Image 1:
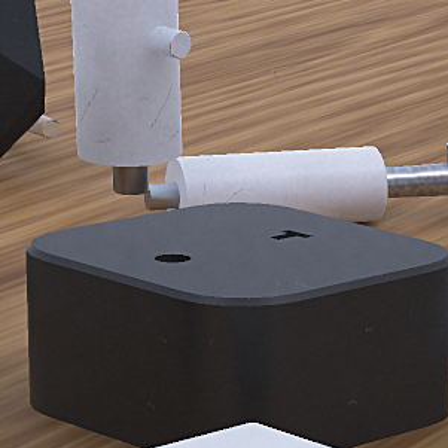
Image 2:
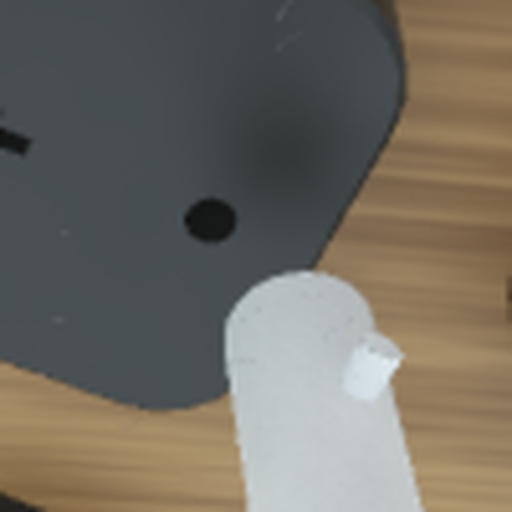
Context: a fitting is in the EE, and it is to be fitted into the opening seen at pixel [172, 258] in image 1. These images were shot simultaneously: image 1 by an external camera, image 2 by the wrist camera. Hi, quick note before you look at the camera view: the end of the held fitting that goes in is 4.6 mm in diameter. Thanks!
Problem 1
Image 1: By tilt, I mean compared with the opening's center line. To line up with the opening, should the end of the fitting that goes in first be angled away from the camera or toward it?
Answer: toward
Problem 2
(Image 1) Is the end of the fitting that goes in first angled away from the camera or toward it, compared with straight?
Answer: away
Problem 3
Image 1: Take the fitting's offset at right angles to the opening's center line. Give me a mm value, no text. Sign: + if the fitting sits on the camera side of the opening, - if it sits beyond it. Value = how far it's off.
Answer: 6
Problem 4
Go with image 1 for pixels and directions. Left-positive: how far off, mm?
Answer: 5 mm
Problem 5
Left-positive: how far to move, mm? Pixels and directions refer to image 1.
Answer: -5 mm
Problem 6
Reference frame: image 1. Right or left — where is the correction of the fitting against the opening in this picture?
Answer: Right
